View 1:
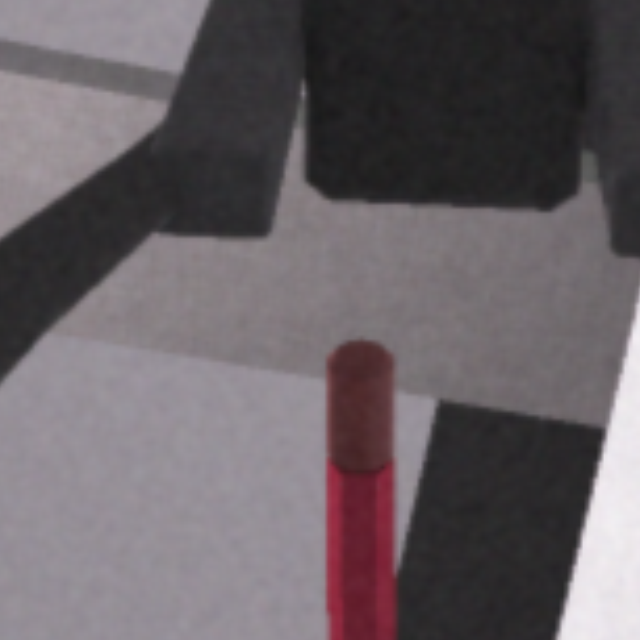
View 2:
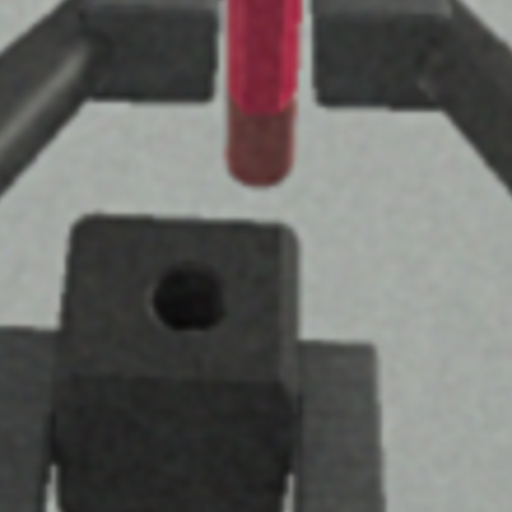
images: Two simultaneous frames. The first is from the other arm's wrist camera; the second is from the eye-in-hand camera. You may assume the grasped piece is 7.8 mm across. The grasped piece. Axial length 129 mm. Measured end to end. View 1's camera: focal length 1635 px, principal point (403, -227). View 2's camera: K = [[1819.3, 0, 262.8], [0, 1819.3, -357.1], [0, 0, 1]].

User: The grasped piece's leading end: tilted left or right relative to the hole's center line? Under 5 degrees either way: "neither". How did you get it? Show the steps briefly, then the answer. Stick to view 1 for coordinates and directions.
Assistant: Leading end at (360, 352)
30 mm back along its center line: (361, 593)
If it were straight, that would be at (352, 592)
The difference has a component of 8.4 px right
At about 8.73 px/mm, that's 8.4 / 8.73 = 1.0 mm
Its tail end leans asin(1.0 / 30) = 2° that way, so its leading end points left
Final answer: neither

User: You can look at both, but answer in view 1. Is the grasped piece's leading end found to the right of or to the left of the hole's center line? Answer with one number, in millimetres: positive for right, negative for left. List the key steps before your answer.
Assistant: Leading end at (360, 352), hole at (432, 163)
Gap along the axis ≈ 23.4 mm
Pushed straight in, it lands at (367, 156)
Its miss has a component of 65.5 px left
Scale that way ≈ 9.22 px/mm
Offset = 65.5 / 9.22 = 7.1 mm
Final answer: -7.1
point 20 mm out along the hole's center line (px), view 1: (425, 333)
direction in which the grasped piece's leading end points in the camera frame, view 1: [0.00, -0.98, -0.17]
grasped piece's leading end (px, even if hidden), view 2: (259, 165)
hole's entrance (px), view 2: (188, 297)
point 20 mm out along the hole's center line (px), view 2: (193, 190)
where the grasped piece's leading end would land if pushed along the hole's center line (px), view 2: (249, 291)
